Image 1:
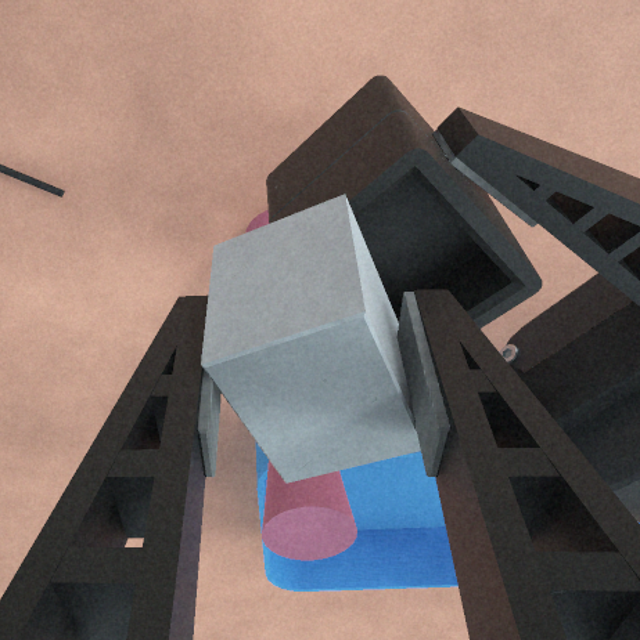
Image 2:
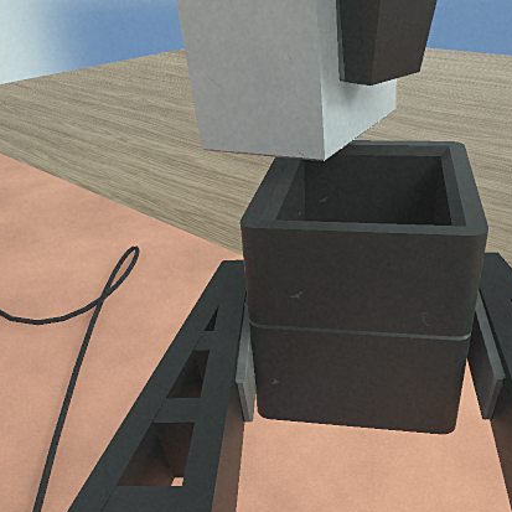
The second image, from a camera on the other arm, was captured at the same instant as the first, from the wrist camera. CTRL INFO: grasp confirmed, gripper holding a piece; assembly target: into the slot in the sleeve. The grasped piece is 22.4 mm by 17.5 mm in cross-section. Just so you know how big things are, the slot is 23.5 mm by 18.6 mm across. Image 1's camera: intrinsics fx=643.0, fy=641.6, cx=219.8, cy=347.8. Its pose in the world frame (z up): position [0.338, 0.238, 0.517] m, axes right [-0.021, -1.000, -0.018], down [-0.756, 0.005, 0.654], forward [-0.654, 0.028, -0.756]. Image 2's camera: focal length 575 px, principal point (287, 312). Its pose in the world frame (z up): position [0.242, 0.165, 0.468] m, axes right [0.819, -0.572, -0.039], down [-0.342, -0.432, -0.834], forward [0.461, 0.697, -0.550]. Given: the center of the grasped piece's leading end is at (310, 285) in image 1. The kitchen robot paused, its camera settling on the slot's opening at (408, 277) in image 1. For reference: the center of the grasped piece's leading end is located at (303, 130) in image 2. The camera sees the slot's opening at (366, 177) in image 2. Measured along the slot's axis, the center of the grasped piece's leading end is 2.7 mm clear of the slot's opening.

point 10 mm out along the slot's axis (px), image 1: (424, 323)
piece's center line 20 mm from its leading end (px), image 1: (318, 394)
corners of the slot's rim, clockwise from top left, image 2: (303, 146), (441, 148), (454, 221), (272, 215)
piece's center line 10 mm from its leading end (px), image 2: (298, 49)
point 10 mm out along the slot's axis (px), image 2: (370, 90)
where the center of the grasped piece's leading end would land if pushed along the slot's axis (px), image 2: (304, 149)
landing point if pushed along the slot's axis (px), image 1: (308, 273)
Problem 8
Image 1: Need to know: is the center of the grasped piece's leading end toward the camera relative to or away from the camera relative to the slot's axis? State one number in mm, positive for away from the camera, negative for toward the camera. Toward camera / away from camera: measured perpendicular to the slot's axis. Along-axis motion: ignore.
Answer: -5.0
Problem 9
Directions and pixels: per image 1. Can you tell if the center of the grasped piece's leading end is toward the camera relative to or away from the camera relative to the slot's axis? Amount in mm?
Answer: toward, 5.0 mm
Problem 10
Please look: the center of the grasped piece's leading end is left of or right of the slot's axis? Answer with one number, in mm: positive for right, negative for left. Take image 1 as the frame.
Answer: -12.7
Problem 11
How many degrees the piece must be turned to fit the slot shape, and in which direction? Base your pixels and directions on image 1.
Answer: 20° counterclockwise
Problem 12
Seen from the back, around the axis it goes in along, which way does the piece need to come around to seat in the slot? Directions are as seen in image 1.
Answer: Counterclockwise
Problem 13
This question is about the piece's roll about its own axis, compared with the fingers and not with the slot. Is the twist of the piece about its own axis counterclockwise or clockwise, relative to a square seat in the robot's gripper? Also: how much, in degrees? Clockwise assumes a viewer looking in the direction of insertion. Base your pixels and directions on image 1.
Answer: counterclockwise, 22°
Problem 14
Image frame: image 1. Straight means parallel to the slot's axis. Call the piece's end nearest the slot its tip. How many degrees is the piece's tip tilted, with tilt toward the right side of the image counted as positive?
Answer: 3°
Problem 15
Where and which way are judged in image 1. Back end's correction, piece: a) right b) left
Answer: a
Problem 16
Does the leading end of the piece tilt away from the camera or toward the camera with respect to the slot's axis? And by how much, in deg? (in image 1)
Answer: toward, 1°
